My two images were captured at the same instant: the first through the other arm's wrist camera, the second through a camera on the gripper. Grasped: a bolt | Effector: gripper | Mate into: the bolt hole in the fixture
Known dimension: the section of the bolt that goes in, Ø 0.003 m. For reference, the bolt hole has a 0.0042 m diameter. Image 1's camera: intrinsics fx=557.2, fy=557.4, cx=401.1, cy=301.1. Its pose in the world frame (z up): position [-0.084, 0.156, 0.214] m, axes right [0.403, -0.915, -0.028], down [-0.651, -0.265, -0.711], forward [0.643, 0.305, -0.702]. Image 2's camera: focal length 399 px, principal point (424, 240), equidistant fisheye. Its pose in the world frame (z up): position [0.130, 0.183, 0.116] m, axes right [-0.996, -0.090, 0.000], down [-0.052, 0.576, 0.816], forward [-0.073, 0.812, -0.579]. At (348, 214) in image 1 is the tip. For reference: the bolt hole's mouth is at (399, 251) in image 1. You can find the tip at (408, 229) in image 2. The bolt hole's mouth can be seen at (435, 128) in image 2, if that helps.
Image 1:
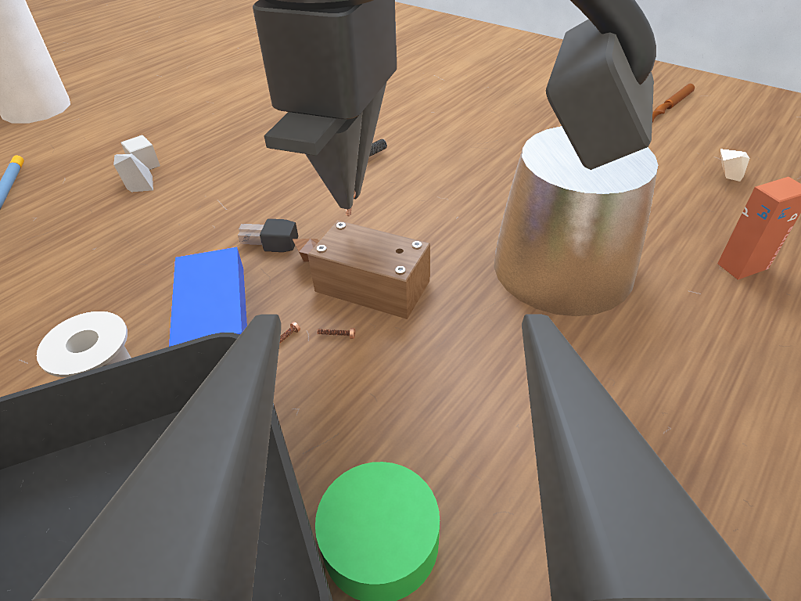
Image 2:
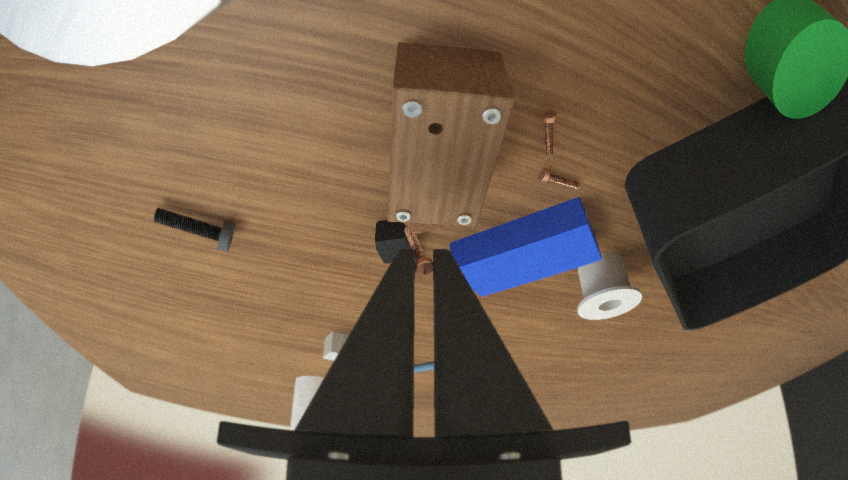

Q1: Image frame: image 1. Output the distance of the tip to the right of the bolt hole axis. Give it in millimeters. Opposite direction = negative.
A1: -26
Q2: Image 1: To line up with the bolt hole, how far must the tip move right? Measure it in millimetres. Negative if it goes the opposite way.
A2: 26
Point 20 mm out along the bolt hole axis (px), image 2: (437, 179)
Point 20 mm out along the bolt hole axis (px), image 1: (398, 220)
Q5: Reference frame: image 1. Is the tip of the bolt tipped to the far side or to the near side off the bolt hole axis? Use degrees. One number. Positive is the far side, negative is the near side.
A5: 21
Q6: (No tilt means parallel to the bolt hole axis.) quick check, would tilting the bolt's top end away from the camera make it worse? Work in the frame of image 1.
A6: no
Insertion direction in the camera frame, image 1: [0.03, 0.71, 0.70]
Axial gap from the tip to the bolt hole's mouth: 12 mm
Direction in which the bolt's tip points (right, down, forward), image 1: [-0.13, 0.43, 0.90]
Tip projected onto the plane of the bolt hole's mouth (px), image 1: (350, 231)
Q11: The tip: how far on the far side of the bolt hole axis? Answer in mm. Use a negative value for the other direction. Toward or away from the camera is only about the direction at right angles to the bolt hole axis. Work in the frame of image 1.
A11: 20
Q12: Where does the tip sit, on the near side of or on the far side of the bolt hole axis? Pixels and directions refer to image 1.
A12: Far side
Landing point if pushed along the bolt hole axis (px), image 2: (409, 201)
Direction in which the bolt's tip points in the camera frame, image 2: [-0.27, -0.61, 0.75]
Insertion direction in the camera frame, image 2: [0.00, -0.82, 0.58]
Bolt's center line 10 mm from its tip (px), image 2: (416, 248)
